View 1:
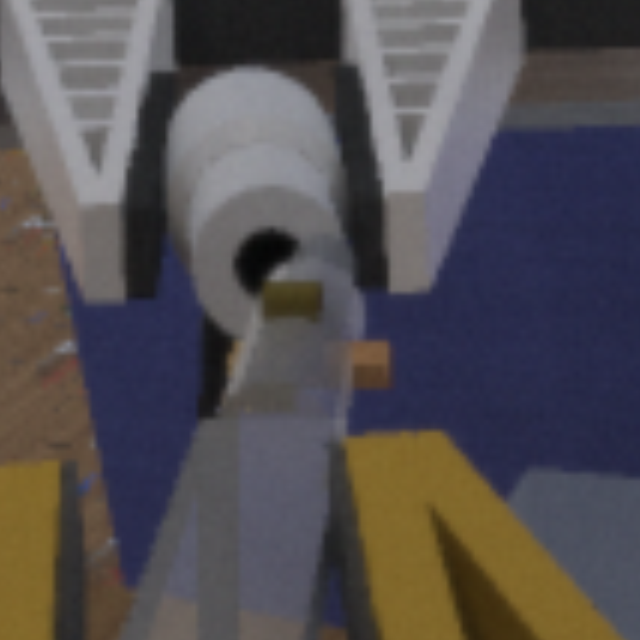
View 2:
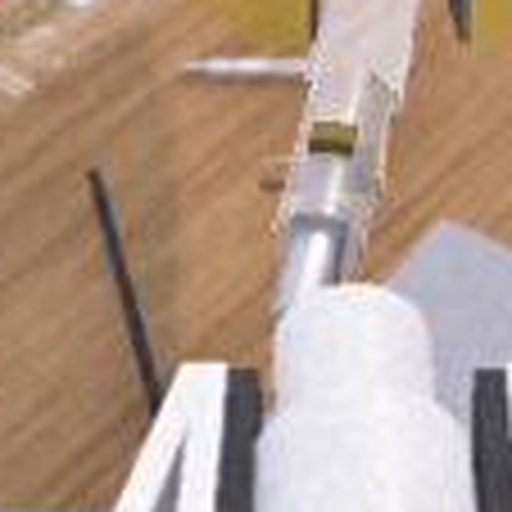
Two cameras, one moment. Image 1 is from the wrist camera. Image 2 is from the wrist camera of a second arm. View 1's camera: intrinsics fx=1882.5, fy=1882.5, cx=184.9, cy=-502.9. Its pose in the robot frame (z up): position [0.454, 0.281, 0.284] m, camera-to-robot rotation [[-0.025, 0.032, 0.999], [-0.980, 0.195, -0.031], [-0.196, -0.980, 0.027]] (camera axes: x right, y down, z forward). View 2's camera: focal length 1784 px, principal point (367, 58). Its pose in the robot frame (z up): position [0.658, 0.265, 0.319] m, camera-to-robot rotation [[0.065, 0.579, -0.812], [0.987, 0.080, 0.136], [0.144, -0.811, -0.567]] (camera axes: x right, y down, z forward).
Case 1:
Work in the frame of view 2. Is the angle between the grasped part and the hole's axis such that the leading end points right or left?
left

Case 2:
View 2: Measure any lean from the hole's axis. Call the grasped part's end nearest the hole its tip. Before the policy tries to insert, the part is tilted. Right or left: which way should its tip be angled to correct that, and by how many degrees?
Right, 11 degrees

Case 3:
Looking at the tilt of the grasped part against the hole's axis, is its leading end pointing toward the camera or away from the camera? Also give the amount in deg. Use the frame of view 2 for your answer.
0 degrees

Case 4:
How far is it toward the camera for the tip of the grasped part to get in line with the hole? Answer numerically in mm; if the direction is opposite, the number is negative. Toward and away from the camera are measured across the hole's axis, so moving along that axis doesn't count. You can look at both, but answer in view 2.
0

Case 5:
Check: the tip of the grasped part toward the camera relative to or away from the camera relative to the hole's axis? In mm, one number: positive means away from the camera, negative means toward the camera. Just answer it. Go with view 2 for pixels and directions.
0
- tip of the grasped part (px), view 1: (324, 264)
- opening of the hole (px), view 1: (270, 265)
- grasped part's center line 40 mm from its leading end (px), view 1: (229, 609)
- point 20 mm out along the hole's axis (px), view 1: (296, 403)
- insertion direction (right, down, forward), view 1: [-0.02, 0.04, 1.00]
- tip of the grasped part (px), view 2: (298, 328)
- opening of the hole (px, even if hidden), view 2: (350, 340)
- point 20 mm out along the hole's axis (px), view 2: (335, 148)
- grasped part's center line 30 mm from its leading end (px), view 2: (360, 59)
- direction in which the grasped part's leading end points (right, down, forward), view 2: [-0.13, 0.59, -0.80]
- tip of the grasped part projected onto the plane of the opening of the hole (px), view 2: (298, 340)
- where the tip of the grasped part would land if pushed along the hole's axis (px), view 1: (322, 257)
